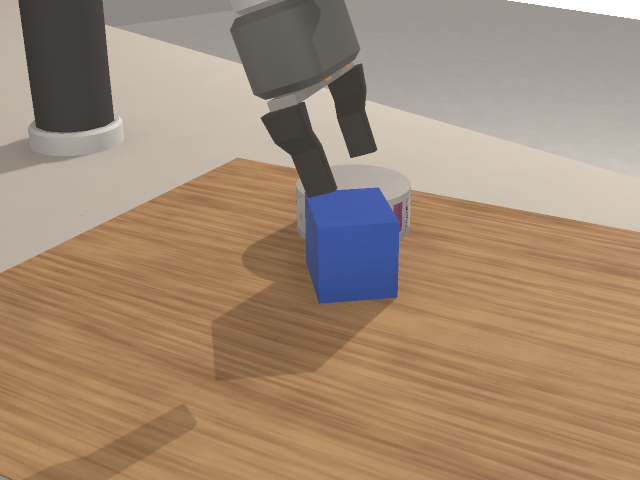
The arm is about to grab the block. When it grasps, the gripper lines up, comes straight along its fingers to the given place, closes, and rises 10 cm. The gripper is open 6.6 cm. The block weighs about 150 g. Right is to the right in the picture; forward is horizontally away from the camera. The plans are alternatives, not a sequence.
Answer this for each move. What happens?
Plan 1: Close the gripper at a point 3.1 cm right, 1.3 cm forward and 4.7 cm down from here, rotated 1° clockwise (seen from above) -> It slips out as the fingers close.
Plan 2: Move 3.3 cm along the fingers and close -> The fingers miss it, and close on air.
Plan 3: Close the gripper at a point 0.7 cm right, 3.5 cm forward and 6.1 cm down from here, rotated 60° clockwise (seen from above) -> It's held firmly, and lifts cleanly.
